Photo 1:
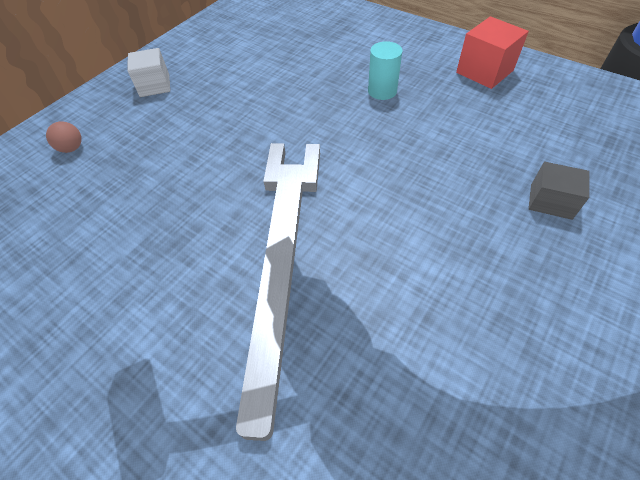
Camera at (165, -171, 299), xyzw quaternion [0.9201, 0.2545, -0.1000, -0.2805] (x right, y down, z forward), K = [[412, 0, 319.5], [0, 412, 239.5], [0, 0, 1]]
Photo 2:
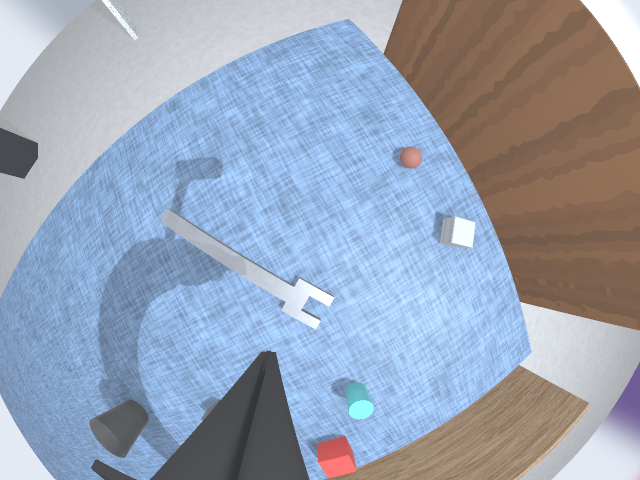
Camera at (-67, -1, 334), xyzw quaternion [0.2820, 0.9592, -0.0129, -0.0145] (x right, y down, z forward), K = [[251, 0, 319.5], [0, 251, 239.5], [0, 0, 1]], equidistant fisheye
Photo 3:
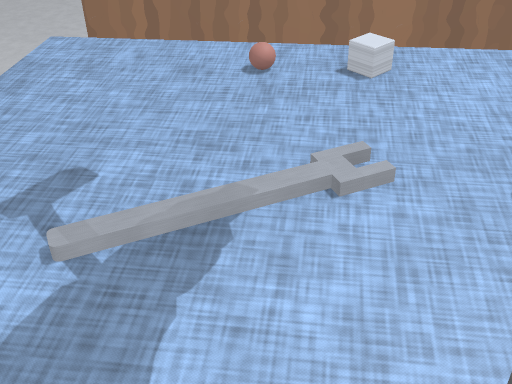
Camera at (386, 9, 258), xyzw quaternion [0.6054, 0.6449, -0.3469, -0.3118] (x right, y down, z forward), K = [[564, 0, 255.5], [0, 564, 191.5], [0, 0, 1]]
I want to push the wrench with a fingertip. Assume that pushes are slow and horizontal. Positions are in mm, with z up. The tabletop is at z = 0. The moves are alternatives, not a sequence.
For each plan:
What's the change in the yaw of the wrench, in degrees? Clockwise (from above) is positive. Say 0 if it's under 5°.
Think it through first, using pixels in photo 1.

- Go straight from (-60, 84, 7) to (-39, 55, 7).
Center of mass: (281, 248)
Path: (276, 136) to (277, 160)
Looking along the push, its line passes 2 mm right of the center of mass.
That leaves almost no lever to turn it.
Answer: 0

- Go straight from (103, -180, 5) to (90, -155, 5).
Center of mass: (281, 248)
Path: (248, 474) to (255, 425)
The line of the push goes through the center of mass.
That leaves almost no lever to turn it.
Answer: 0
